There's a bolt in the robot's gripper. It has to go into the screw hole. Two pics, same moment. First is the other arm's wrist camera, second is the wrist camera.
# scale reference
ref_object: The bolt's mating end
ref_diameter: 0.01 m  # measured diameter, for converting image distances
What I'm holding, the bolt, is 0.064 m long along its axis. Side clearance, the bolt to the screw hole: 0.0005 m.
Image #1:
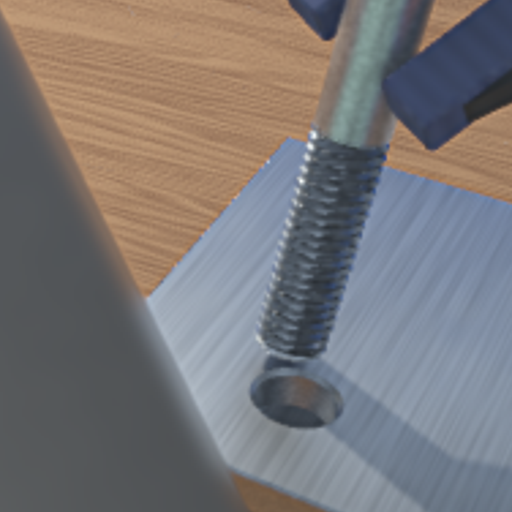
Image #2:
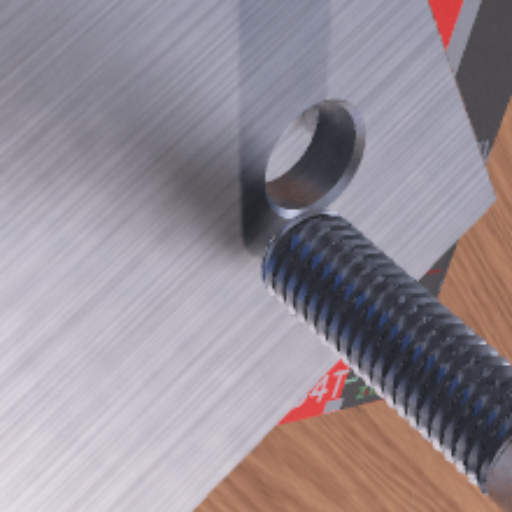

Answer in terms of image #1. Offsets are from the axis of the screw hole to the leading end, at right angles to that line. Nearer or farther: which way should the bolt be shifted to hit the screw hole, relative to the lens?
Nearer

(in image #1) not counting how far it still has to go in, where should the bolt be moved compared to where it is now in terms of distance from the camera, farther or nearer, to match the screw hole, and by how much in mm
nearer, 8 mm

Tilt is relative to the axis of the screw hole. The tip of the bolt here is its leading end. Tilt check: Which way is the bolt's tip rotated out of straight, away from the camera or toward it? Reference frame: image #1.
The tip is rotated 5° toward the camera.

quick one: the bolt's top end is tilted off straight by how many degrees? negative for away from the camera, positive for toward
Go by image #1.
-5°

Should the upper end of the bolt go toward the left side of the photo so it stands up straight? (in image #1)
Yes

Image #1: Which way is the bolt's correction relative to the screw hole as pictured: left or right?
Right

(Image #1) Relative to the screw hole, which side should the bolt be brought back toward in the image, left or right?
Right
